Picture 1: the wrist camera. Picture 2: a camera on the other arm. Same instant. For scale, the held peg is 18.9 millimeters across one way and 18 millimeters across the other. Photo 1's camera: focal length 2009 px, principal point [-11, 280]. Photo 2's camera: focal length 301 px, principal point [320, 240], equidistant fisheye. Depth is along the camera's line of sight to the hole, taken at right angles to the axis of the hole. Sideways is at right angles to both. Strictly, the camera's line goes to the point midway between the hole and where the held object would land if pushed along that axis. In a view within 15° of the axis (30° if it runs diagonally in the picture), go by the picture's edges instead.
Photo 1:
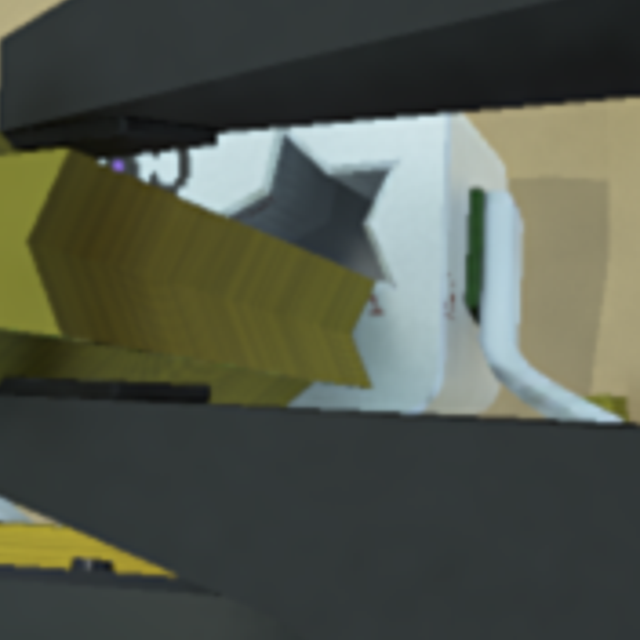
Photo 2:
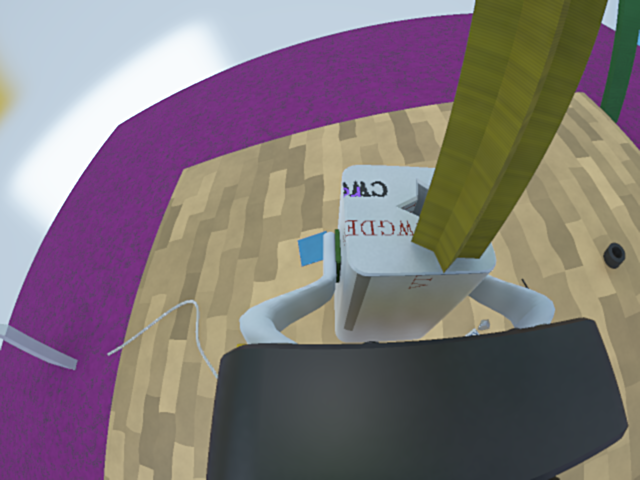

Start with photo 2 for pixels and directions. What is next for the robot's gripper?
Tilt the held peg's tail end 3° right, pivoting on its tip. Move the held peg 6.8 mm left and 10.0 mm farther from the camera. Then push it straight in.
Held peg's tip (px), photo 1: [302, 333]
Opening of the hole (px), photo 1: [309, 223]
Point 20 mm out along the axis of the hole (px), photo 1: [272, 206]
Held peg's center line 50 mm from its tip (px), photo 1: [169, 298]
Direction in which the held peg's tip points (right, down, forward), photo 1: [0.37, 0.08, 0.92]
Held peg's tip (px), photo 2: [446, 240]
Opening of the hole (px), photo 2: [436, 207]
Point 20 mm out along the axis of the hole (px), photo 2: [459, 153]
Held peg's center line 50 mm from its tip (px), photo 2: [523, 52]
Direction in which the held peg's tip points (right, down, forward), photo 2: [0.04, 0.57, 0.82]
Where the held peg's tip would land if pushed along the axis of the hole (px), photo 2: [445, 243]
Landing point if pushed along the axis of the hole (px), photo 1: [304, 333]
